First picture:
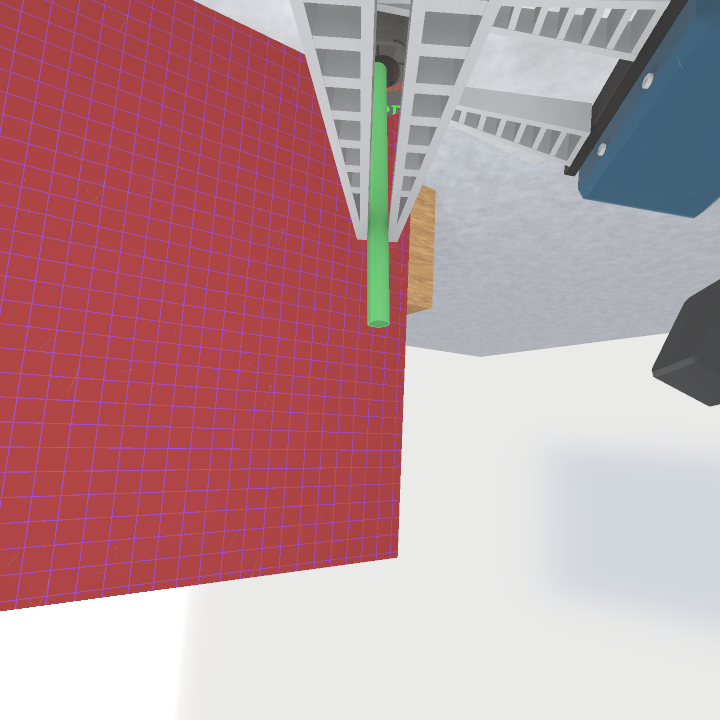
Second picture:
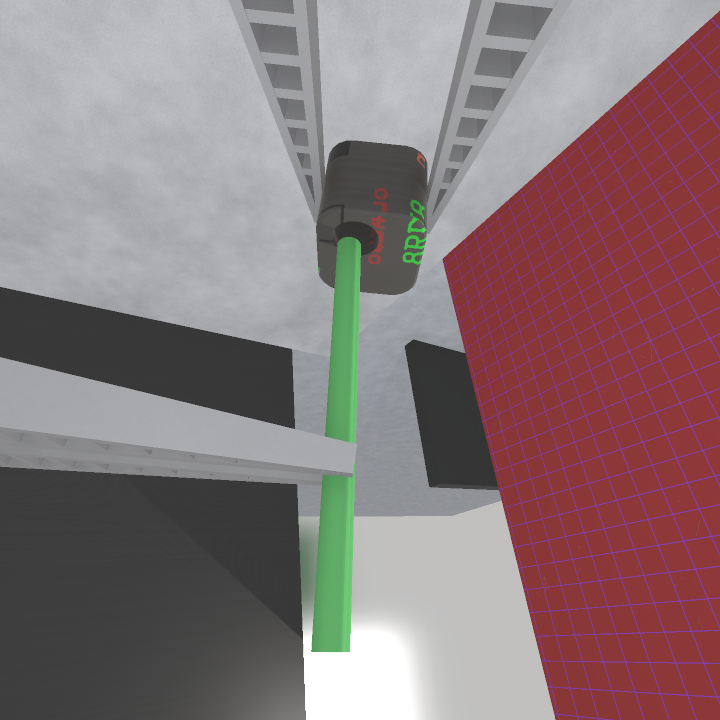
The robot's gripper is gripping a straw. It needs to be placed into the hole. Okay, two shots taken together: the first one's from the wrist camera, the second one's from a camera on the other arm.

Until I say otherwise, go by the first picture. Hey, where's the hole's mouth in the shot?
(382, 72)
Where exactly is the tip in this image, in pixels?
(377, 70)
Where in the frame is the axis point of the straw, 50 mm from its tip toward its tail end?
(377, 178)
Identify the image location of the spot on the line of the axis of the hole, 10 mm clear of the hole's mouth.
(381, 91)
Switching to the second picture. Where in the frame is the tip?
(349, 245)
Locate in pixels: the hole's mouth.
(355, 239)
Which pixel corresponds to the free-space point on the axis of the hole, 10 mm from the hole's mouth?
(352, 263)
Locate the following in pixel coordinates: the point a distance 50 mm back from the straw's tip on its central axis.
(342, 386)
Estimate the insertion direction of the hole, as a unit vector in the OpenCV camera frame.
[0.07, -0.86, 0.50]
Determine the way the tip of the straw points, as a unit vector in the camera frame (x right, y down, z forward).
[0.01, -0.85, 0.53]
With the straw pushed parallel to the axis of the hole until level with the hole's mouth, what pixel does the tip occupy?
(349, 243)
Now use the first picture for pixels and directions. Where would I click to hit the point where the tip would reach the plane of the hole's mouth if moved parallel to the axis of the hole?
(377, 68)
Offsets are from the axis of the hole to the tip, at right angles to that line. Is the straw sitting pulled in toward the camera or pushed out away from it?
Pulled in toward the camera, 1.8 mm.
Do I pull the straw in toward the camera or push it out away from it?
Push it out away from the camera, 1.8 mm.
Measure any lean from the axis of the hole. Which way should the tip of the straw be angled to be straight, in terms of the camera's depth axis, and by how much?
Away from the camera, 4°
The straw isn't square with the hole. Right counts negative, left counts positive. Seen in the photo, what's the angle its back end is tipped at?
-2°
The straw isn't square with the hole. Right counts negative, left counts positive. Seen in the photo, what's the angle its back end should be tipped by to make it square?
2°
